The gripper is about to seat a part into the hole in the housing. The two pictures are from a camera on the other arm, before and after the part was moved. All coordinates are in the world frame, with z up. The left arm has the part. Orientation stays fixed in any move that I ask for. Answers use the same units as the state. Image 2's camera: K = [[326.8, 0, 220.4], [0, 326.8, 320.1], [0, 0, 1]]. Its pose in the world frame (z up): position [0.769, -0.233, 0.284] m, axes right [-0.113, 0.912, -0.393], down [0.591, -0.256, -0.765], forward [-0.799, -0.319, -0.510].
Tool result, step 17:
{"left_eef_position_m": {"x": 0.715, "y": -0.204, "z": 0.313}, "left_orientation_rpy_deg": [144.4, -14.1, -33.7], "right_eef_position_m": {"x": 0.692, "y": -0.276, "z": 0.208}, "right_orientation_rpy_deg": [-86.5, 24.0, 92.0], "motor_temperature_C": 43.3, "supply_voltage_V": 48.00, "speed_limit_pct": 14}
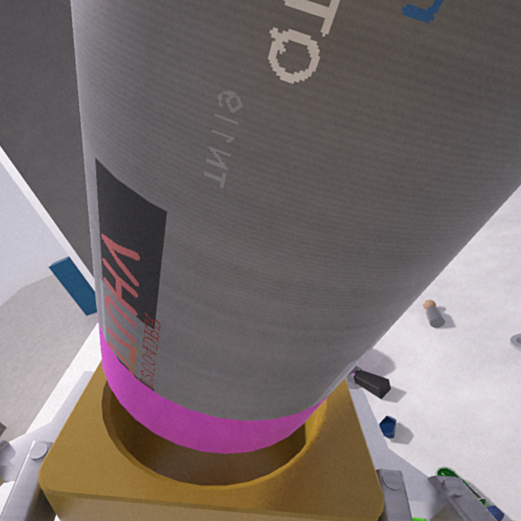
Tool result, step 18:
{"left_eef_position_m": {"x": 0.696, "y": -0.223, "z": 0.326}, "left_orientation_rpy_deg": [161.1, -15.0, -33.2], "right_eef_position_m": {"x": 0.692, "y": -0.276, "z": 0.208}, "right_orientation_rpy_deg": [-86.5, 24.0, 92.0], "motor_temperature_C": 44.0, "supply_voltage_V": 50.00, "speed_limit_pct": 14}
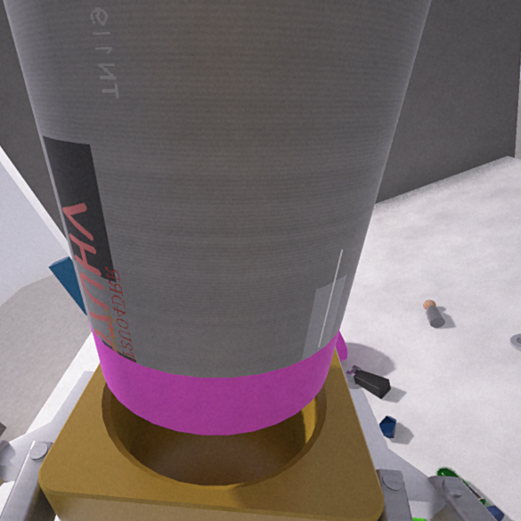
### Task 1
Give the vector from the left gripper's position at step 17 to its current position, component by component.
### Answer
{"x": -0.019, "y": -0.019, "z": 0.013}

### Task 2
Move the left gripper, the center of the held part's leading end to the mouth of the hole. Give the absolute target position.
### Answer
{"x": 0.696, "y": -0.229, "z": 0.313}

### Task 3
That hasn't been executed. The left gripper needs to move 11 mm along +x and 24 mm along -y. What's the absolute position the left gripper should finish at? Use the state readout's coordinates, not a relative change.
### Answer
{"x": 0.707, "y": -0.247, "z": 0.326}
